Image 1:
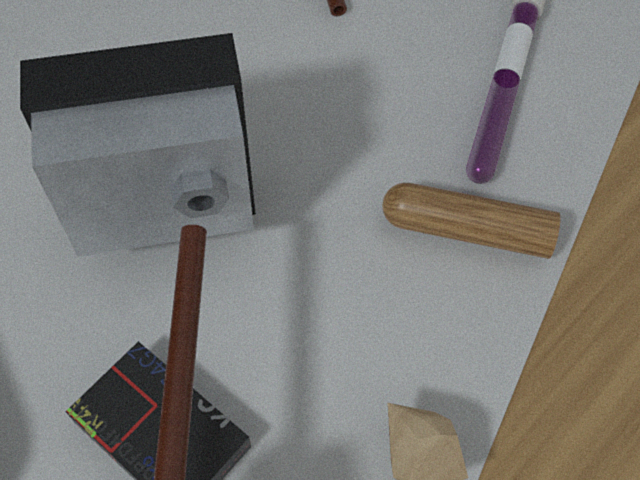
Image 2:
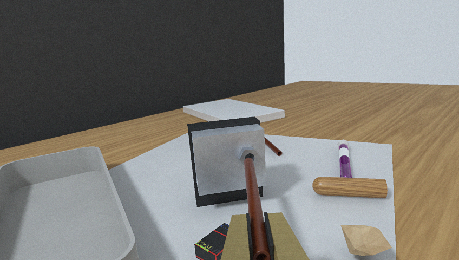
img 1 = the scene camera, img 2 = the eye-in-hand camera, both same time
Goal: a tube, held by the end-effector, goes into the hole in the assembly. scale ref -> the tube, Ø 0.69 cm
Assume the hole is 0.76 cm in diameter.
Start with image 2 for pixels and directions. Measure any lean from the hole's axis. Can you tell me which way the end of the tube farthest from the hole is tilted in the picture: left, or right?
Left

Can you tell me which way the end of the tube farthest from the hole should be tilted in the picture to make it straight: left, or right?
Right

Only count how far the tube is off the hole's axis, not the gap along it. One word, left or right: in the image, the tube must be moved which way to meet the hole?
right
